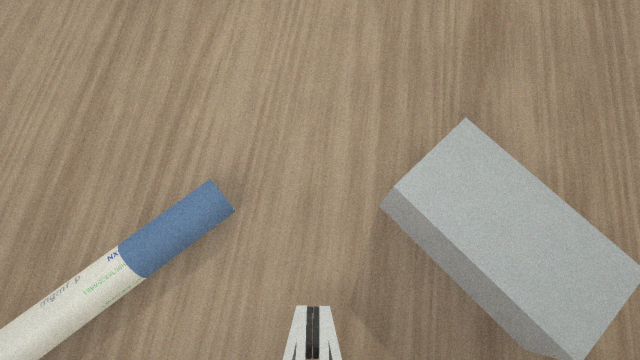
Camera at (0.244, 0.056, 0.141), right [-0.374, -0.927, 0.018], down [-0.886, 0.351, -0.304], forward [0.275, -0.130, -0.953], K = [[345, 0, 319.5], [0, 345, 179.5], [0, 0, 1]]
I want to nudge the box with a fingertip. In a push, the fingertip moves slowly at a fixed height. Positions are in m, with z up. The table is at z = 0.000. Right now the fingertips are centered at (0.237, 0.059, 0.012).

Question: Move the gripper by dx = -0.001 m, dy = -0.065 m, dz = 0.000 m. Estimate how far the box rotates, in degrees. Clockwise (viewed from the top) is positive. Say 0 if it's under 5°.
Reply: 0

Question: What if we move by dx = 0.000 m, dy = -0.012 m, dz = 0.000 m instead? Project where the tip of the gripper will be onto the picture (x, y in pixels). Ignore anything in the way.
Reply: (344, 298)
